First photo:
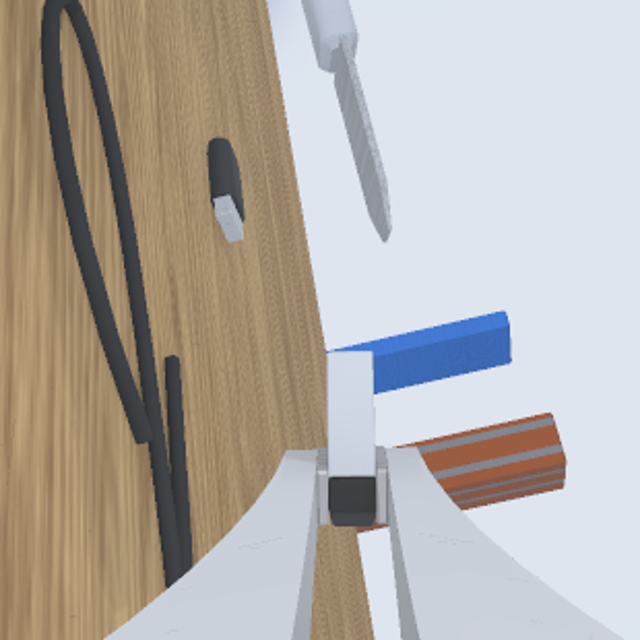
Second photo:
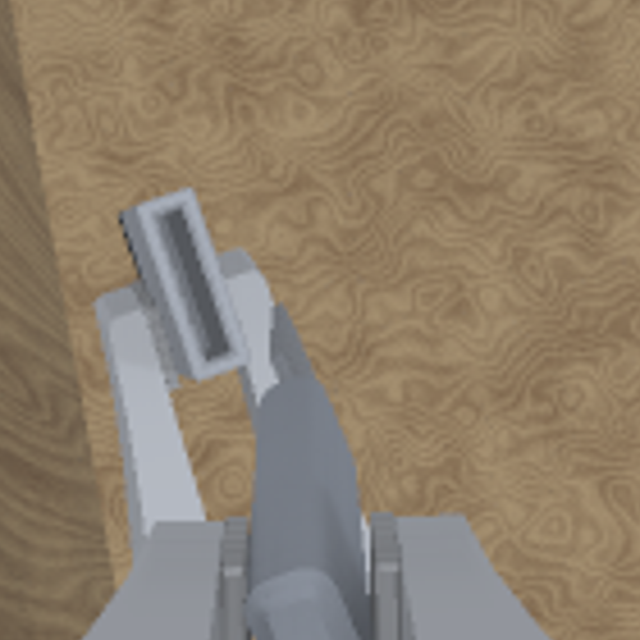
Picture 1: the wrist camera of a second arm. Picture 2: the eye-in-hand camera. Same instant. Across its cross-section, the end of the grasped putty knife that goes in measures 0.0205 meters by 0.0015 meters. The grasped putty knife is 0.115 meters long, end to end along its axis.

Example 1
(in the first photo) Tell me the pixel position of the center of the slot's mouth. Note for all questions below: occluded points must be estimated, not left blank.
(350, 368)
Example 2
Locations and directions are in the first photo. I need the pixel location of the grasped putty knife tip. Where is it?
(387, 235)
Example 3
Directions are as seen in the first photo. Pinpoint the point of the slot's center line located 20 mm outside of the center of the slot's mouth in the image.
(348, 281)
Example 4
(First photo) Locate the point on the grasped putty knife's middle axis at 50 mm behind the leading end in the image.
(328, 18)
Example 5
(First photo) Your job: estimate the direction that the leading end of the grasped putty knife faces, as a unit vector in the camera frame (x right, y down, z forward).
[0.25, 0.96, -0.15]
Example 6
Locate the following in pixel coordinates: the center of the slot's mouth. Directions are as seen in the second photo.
(194, 284)
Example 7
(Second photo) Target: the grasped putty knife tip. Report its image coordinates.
(305, 359)
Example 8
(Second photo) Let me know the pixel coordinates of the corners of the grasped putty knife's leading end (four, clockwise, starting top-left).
(290, 331), (295, 329), (320, 388), (315, 390)
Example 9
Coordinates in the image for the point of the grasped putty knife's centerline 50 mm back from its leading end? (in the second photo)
(307, 455)
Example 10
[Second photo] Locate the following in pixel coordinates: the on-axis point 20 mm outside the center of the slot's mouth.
(212, 284)
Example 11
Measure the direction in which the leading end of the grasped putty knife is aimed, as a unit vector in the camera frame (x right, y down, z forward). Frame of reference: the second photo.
[0.00, -0.22, 0.98]
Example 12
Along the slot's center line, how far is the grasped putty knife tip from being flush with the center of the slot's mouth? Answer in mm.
24.5 mm
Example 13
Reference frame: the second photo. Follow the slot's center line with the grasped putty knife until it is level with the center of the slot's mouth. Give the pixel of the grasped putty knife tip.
(276, 354)
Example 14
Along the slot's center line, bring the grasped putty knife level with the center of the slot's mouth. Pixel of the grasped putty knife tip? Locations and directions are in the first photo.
(391, 349)
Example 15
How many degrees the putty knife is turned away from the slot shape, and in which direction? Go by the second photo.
4° counterclockwise
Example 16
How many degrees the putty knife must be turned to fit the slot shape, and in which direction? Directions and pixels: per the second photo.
4° clockwise
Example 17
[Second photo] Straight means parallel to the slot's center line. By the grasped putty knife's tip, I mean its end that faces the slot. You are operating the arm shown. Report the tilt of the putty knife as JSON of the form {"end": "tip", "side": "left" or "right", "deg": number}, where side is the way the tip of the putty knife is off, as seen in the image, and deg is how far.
{"end": "tip", "side": "right", "deg": 10}
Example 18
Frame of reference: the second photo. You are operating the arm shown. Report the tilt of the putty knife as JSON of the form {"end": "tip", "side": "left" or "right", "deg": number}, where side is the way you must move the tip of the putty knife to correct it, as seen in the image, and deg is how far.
{"end": "tip", "side": "left", "deg": 10}
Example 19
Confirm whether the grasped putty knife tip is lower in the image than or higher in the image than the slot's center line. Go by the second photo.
lower
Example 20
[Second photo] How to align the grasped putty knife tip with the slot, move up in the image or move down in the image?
up
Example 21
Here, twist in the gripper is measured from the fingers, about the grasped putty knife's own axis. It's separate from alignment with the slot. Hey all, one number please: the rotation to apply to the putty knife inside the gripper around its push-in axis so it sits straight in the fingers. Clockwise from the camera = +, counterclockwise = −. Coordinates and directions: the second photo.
21°
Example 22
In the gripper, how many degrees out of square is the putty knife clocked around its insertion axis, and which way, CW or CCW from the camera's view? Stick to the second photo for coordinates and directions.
21° CCW
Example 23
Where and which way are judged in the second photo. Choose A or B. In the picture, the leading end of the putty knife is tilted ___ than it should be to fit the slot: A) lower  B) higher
B
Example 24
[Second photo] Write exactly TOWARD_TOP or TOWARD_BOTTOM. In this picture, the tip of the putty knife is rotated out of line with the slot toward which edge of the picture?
TOWARD_TOP
